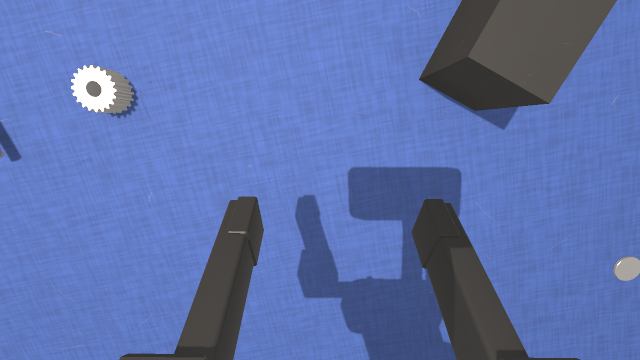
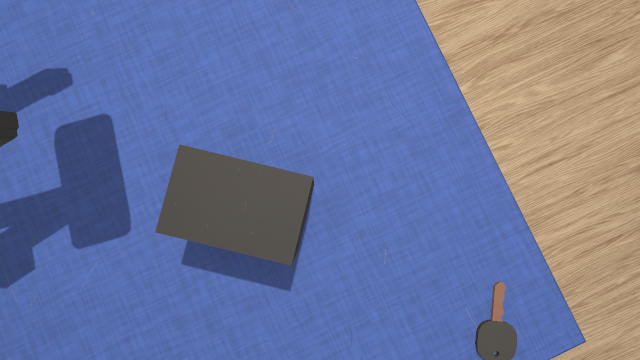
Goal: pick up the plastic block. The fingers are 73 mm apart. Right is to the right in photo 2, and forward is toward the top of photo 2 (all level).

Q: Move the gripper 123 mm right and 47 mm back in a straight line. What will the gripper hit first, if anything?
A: Nothing
